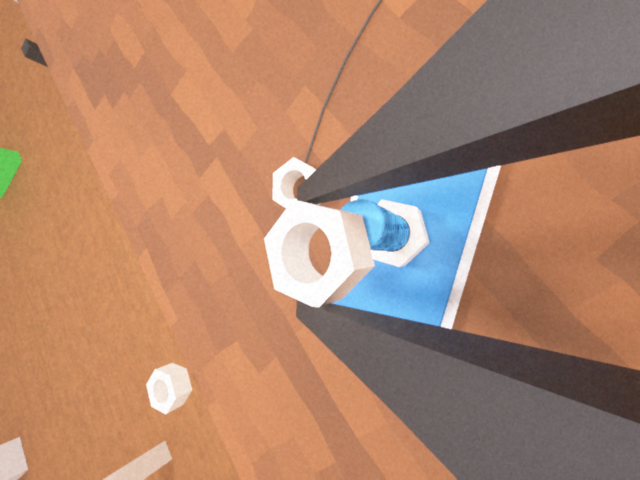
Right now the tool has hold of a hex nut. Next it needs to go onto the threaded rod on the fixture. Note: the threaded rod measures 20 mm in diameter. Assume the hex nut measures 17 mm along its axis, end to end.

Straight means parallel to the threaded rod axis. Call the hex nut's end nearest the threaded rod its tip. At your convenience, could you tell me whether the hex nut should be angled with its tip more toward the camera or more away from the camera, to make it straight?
Away
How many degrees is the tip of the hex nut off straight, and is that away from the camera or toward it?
6°, toward the camera
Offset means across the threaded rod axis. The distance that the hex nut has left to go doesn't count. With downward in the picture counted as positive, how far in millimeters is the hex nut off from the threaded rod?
+11.3 mm
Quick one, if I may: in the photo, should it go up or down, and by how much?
Up, 11.3 mm
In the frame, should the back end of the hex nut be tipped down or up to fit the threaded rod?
up
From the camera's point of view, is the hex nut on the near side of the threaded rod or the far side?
The far side.
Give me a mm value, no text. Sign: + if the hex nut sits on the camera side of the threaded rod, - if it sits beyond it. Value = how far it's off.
-9.1
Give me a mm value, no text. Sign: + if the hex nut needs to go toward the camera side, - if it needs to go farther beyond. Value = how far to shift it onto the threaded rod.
9.1
